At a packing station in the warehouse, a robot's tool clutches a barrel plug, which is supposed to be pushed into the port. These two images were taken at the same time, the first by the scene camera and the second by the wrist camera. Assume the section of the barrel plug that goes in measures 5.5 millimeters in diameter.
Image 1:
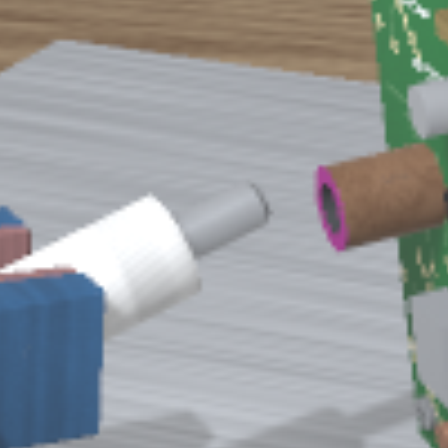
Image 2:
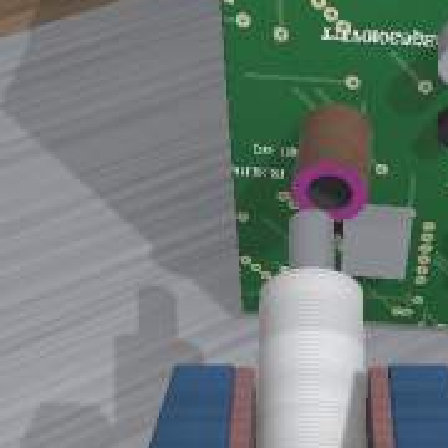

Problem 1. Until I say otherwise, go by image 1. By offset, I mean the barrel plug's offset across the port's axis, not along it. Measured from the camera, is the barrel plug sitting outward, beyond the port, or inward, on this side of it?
Outward
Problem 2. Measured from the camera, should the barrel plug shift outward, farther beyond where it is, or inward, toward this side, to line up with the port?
Inward
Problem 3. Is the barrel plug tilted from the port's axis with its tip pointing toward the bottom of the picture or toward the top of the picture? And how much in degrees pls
13 degrees up
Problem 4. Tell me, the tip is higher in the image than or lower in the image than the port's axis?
Higher
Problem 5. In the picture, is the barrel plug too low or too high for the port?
It's too high in the picture.
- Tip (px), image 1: (261,199)
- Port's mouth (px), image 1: (330,209)
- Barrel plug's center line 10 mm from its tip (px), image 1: (181,240)
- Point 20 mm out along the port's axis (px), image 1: (157,251)
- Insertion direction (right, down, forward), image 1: [0.86, -0.21, 0.47]
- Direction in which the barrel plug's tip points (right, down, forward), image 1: [0.78, -0.43, 0.45]
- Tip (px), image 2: (311,217)
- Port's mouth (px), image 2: (329,193)
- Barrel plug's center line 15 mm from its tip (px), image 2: (311,325)
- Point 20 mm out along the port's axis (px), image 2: (315,309)
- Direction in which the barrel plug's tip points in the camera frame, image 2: [0.00, -0.92, 0.40]
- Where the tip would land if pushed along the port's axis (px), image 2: (316,177)
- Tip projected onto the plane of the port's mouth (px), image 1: (323,184)
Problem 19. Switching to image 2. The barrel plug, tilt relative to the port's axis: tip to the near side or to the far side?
Near side
